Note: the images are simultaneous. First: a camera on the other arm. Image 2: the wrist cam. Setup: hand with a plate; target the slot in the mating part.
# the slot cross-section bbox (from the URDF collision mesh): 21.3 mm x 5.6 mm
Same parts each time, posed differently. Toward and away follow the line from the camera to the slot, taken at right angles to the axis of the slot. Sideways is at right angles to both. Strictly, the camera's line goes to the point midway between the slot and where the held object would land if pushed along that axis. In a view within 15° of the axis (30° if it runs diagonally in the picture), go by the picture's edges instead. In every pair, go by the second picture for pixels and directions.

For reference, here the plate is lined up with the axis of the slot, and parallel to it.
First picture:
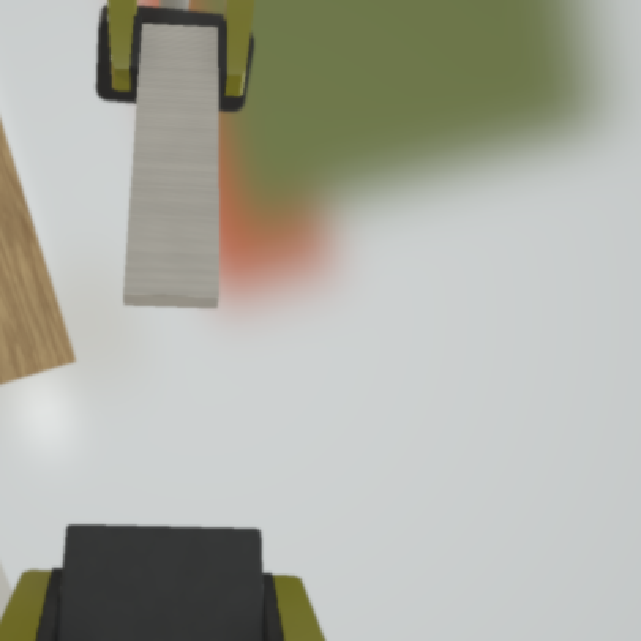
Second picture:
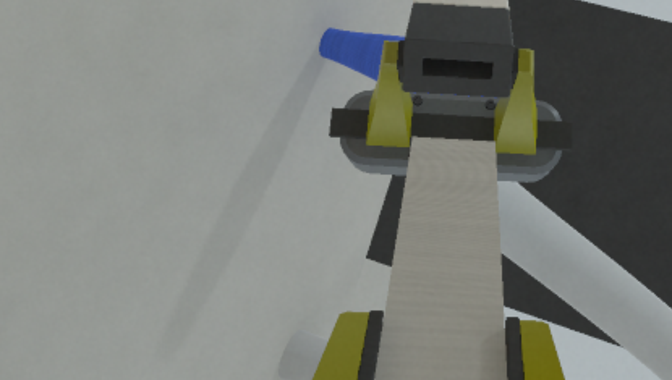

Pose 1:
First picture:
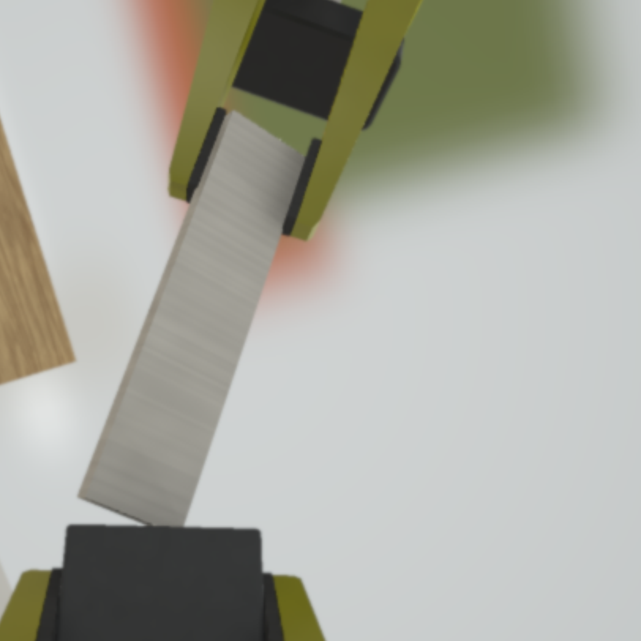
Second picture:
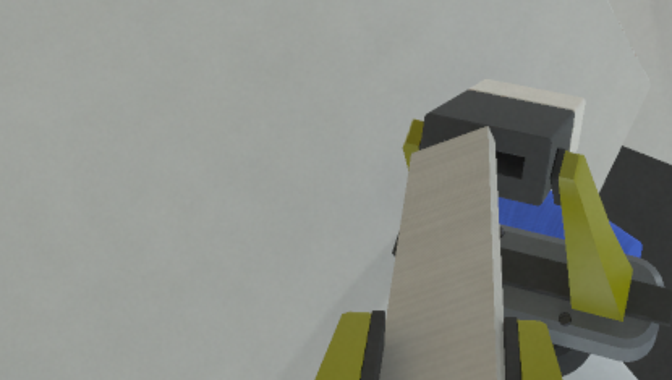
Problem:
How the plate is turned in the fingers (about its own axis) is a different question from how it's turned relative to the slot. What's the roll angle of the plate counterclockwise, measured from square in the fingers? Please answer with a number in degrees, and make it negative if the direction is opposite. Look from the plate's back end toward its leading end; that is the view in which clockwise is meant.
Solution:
26
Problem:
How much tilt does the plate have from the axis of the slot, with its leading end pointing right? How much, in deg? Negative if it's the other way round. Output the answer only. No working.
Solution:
-16
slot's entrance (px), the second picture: [482, 159]
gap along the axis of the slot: 5.1 mm

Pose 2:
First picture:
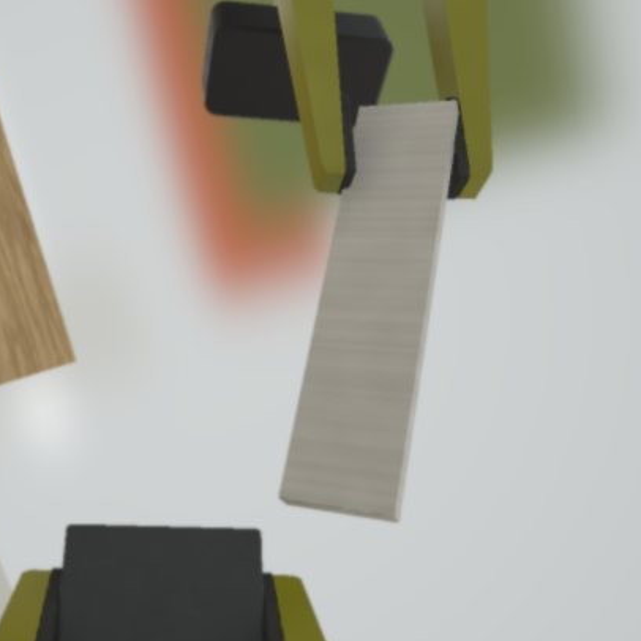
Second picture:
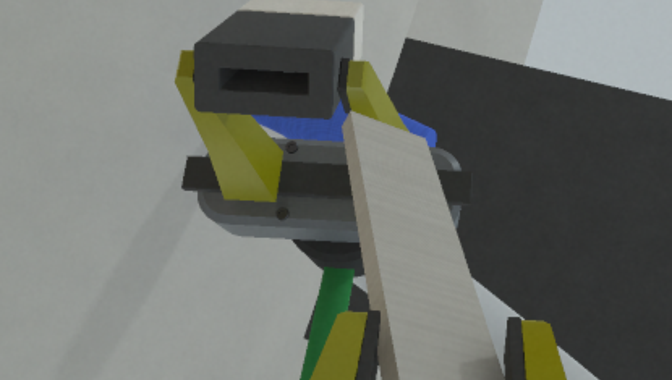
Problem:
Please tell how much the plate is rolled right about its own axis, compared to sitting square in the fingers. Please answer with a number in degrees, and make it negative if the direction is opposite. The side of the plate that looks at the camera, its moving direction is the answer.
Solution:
26
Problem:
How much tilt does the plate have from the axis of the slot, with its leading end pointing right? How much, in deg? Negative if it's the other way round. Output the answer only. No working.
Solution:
-16
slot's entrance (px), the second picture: [263, 81]
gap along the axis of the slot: 3.0 mm

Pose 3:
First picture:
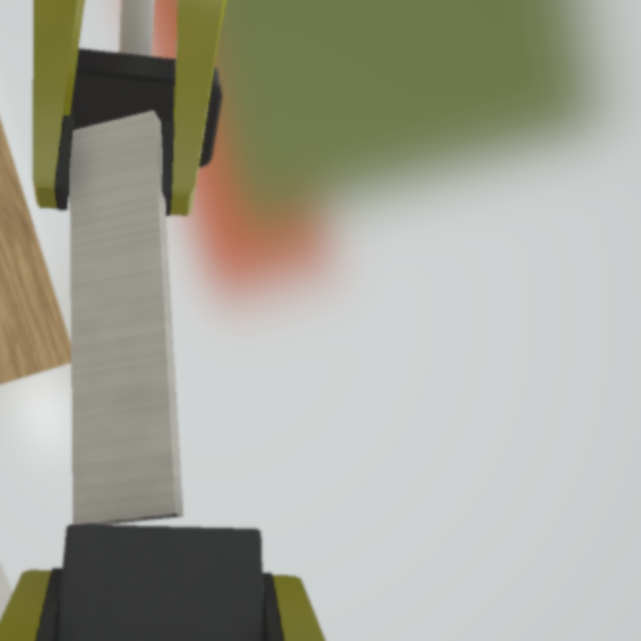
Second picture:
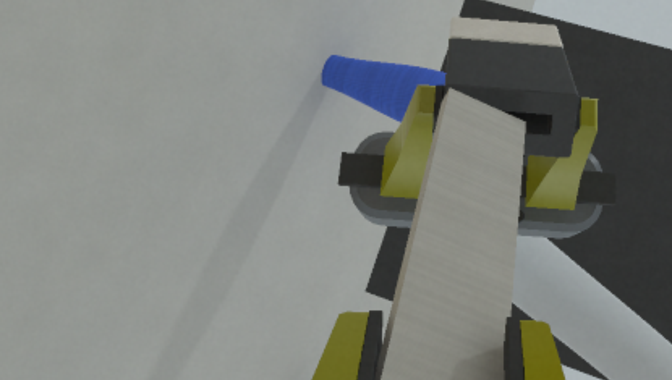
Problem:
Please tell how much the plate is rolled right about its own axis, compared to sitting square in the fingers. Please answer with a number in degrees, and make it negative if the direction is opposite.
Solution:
22
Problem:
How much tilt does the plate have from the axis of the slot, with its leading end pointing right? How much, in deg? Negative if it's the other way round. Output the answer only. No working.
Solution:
6
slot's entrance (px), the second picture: [509, 122]
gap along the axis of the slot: 4.8 mm
